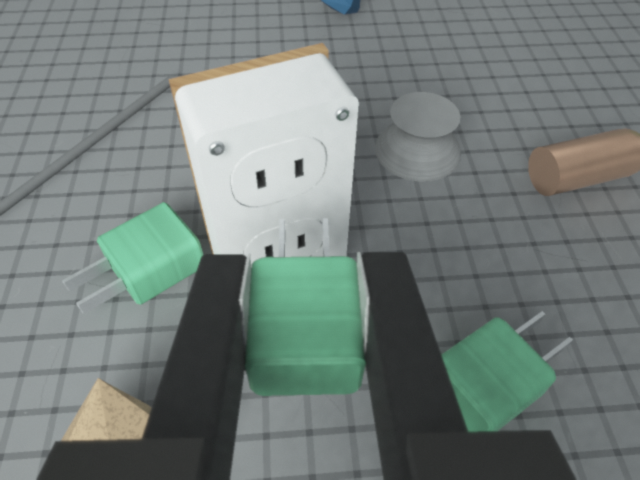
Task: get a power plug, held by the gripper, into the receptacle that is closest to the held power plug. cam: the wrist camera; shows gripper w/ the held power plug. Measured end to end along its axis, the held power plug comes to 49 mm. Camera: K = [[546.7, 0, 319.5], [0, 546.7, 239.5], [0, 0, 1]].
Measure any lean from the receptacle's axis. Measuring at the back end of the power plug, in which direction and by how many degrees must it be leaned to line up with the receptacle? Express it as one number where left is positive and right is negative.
-20°
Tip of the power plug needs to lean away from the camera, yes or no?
No
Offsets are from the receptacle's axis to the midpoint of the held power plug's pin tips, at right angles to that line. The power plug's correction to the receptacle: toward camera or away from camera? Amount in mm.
Toward camera, 3.1 mm.
